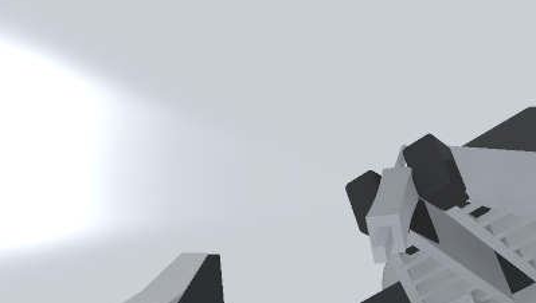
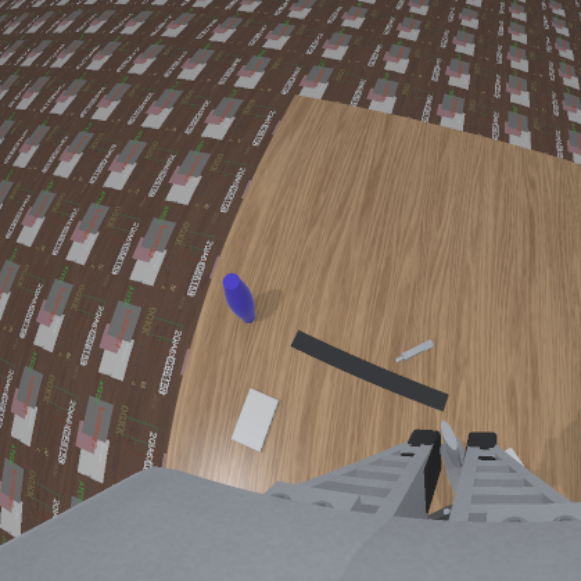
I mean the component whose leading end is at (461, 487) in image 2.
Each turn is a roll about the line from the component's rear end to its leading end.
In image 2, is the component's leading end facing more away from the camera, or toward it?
Away
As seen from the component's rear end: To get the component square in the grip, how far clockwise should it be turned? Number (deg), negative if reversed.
25
